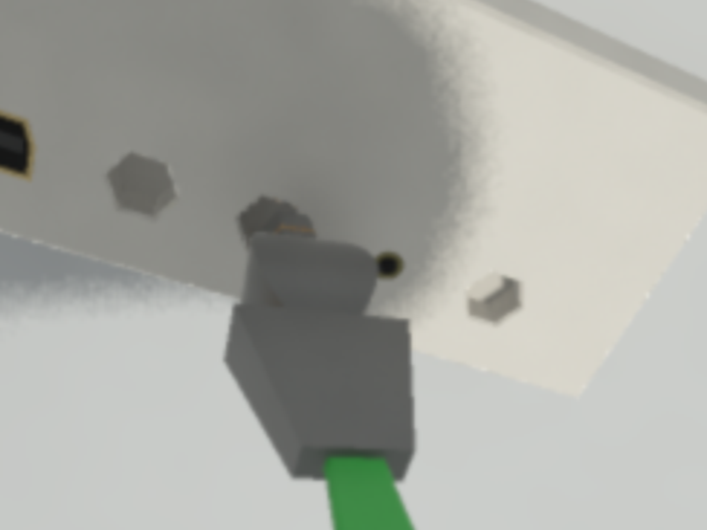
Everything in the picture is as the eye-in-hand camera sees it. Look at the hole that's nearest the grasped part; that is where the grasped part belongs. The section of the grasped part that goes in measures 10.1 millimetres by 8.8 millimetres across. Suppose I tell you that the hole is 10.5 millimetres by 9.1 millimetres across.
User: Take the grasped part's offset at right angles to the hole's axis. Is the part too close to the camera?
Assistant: No.
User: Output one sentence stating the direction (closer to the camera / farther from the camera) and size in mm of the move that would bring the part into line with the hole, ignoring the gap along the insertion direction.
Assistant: Move it 1 mm closer to the camera.
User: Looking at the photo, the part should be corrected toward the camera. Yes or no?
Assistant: Yes
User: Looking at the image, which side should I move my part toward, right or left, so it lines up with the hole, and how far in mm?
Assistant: Left, 3 mm
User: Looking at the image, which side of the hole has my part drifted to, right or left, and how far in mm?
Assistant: Right, 3 mm
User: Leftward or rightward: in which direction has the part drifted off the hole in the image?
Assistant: Rightward
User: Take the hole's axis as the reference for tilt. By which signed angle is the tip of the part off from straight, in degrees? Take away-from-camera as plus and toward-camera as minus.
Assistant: -3°
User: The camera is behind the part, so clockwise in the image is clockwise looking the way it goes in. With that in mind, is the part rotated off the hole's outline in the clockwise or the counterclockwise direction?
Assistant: It's rotated off in the counterclockwise direction.
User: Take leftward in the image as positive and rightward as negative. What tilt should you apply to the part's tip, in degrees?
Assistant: -8°
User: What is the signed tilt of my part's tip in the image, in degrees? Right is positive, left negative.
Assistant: -8°
